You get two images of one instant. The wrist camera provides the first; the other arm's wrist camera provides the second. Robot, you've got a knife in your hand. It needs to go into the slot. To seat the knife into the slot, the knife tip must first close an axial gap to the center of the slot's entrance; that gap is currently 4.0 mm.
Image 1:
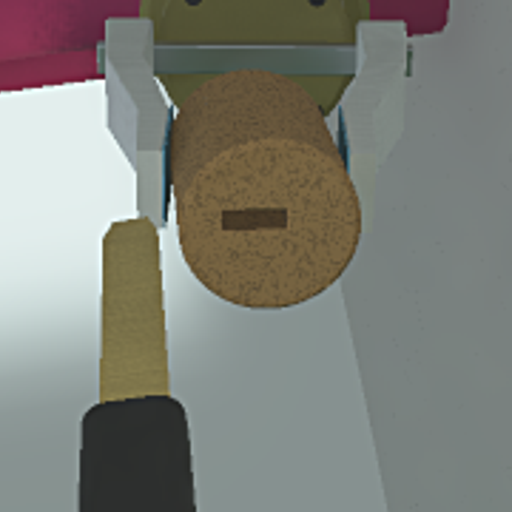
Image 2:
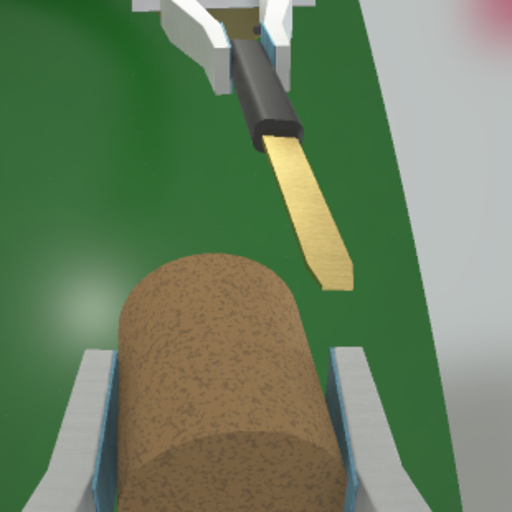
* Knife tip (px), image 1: [130, 221]
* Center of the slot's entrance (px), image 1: [254, 220]
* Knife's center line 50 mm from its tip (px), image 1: [133, 343]
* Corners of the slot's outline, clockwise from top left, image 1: [222, 211], [287, 209], [286, 229], [222, 231]
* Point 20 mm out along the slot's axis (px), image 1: [264, 262]
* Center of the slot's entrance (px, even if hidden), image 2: [224, 317]
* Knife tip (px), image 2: [337, 288]
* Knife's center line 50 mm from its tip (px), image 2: [294, 178]
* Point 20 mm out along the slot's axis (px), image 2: [215, 263]
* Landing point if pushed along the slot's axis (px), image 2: [341, 299]
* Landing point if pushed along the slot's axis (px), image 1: [130, 213]
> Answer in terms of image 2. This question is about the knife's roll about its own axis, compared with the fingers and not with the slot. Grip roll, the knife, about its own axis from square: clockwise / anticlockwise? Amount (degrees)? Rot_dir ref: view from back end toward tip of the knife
Anticlockwise, 8°
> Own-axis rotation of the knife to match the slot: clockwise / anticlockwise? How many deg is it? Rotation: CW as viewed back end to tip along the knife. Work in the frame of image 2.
Clockwise, 8°
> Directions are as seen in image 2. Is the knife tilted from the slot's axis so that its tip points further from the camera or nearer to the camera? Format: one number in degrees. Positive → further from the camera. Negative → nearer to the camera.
0
